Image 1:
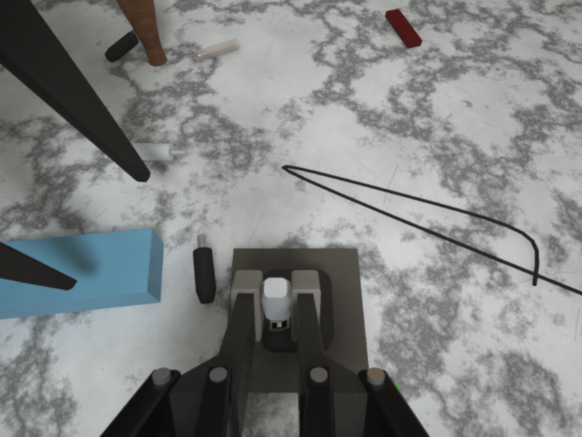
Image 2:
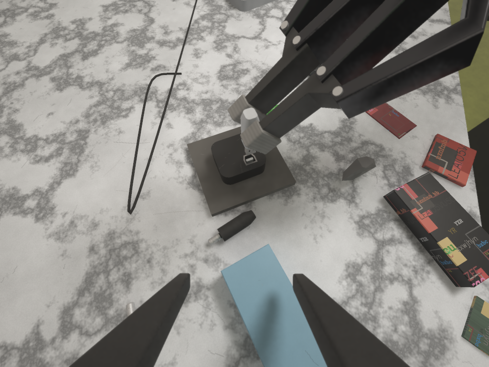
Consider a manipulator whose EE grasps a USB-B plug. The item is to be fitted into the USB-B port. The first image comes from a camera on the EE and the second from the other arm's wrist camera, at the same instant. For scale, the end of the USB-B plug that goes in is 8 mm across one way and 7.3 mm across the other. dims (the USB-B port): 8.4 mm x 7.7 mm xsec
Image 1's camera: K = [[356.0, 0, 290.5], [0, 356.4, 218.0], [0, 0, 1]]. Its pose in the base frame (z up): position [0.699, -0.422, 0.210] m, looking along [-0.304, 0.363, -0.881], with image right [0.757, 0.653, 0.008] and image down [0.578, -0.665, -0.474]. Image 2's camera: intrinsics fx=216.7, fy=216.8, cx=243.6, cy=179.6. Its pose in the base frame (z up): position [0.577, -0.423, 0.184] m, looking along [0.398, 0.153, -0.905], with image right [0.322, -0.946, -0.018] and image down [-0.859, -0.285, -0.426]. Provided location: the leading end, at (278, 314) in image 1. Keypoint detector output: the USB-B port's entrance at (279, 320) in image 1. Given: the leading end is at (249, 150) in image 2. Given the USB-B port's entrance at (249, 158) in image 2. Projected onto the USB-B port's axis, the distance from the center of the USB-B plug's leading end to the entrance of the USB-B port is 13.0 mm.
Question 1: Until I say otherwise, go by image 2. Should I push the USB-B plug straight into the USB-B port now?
Yes. It's lined up and straight, so slide it straight in.
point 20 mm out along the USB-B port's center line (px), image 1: (278, 310)
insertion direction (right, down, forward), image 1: [-0.01, 0.47, 0.88]
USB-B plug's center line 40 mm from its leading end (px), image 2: (250, 116)
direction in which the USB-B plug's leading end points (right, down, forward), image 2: [0.02, 0.42, 0.91]
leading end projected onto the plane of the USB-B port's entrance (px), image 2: (249, 158)
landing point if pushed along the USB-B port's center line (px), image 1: (279, 320)
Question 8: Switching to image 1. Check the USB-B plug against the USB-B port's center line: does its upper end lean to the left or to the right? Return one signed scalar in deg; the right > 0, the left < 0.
0
